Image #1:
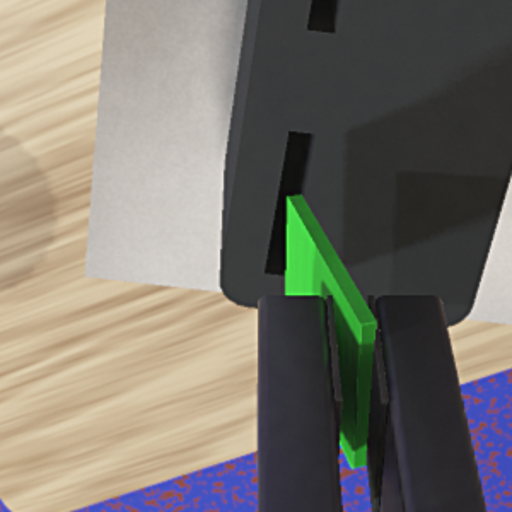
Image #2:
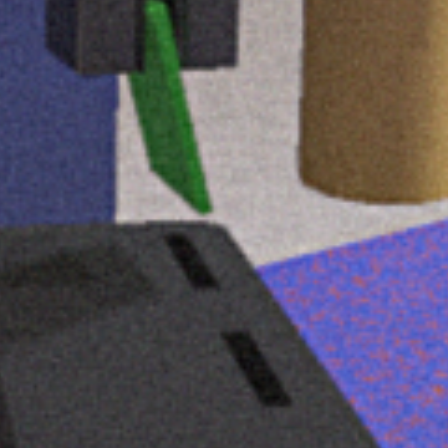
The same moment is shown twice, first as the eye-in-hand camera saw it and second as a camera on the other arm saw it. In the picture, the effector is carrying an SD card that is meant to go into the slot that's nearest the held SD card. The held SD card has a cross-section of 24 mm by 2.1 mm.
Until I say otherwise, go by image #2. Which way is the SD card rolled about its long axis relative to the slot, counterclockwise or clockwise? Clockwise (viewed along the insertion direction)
counterclockwise

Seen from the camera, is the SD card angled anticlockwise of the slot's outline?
Yes

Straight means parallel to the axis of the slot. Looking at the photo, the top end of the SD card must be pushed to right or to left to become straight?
right

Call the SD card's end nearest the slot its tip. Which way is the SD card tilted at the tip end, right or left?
Right

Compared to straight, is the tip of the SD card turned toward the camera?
No

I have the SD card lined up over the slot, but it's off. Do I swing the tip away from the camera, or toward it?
Toward the camera.

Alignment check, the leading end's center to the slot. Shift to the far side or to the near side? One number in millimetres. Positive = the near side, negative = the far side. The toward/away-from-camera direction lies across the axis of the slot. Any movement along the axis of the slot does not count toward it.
3.8

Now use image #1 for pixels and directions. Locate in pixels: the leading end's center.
(292, 264)

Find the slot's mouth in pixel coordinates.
(289, 206)

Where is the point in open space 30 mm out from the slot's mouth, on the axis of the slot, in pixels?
(294, 325)

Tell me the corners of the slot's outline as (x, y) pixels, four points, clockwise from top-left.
(288, 130), (316, 134), (289, 276), (264, 273)

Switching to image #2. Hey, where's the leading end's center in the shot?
(180, 191)

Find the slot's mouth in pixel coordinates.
(190, 260)

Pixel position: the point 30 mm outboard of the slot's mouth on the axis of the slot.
(196, 65)

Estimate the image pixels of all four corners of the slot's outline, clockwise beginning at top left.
(161, 234), (186, 233), (221, 289), (193, 290)

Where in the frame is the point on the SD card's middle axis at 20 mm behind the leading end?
(151, 68)

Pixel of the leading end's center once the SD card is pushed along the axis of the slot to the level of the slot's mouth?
(179, 252)

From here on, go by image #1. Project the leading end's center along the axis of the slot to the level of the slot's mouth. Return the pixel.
(291, 229)
